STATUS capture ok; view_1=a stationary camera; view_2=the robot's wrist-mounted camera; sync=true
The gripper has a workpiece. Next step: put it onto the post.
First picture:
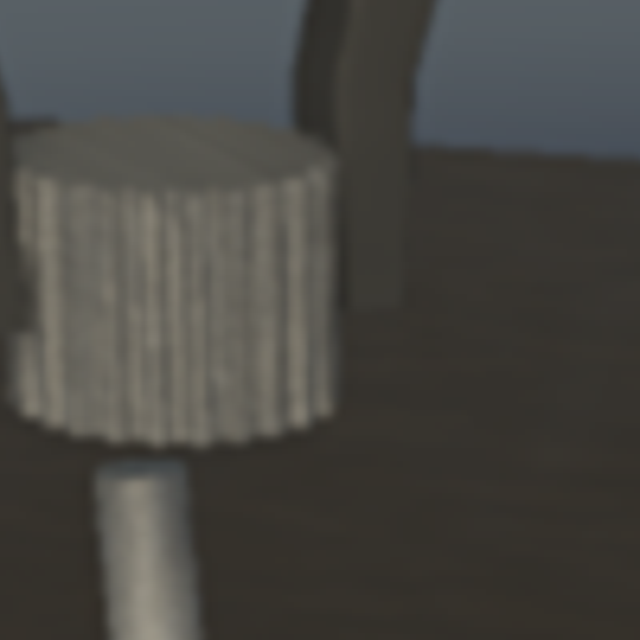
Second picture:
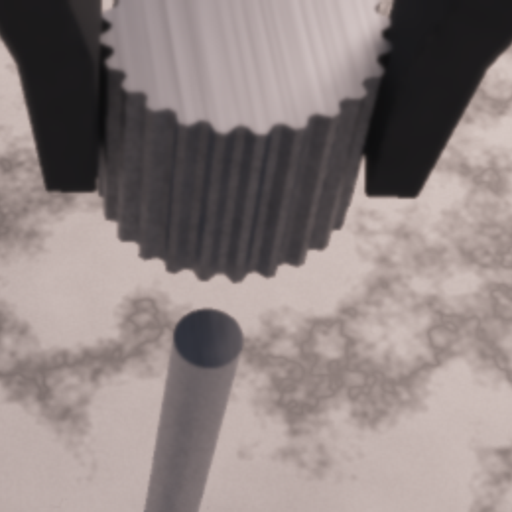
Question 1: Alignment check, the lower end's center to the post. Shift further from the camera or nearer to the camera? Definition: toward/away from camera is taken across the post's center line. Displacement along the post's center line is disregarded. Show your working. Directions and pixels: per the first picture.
The first picture: lower end at [175, 396], post at [140, 469]
The second picture: lower end at [223, 186], post at [208, 338]
Let g be the gap along the axis, d the offset away from the first picture's camera, and s the offset to the right in the first picture
s ≈ 3.9 mm
In the first picture it looks 6.2 mm out along the axis: 0.98 g + 0.2 d = 6.2
In the second picture it looks 17.9 mm out along the axis: 0.55 g - 0.83 d + 0.11 s = 17.9
Solving: g = 9.4 mm, d = -14.8 mm
Final answer: Further
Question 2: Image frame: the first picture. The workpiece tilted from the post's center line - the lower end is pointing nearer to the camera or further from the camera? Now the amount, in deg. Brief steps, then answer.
If it were straight, the workpiece would be seen about 80° from end-on
It's seen about 74° from end-on
Its rear end leans 80 - 74 = 6° nearer to the camera, so its lower end points further from the camera
Final answer: 6° further
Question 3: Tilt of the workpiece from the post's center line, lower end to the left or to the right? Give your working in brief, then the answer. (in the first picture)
Lower end at [175, 396]
20 mm back along its center line: [168, 171]
If it were straight, that would be at [154, 167]
The difference has a component of 13.0 px to the right
At about 11.1 px/mm, that's 13.0 / 11.1 = 1.2 mm
Its rear end leans asin(1.2 / 20) = 3° that way, so its lower end points to the left
Final answer: Left
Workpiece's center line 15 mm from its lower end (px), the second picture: [237, 82]
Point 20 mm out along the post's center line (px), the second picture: [230, 234]
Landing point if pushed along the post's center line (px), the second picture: [214, 235]
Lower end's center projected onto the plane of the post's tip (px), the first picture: [184, 499]
